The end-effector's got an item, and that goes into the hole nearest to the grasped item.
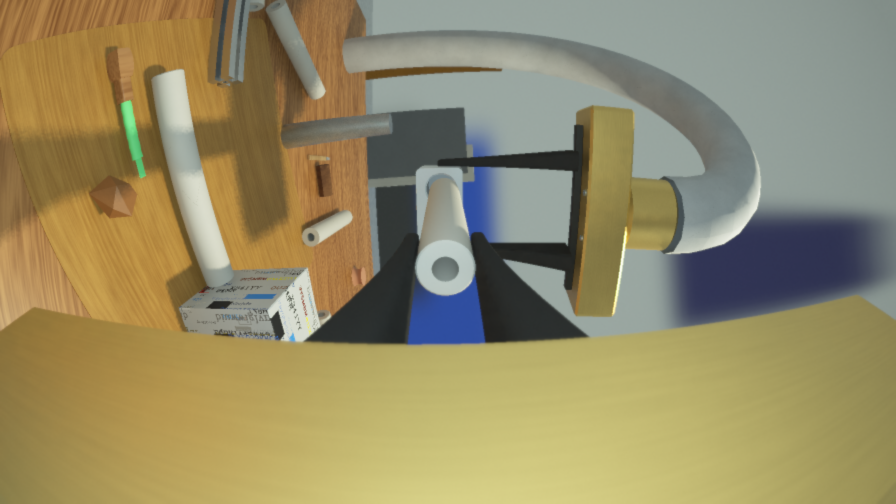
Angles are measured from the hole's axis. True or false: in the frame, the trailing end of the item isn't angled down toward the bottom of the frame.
False
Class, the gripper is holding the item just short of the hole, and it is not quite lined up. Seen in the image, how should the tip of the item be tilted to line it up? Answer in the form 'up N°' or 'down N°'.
down 3°
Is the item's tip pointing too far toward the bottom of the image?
No
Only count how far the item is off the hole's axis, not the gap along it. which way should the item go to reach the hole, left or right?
left
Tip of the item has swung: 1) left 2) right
1
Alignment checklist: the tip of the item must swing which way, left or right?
right
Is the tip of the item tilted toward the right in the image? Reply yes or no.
no
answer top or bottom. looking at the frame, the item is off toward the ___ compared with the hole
bottom
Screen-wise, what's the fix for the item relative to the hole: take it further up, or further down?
Take it further up on the screen.
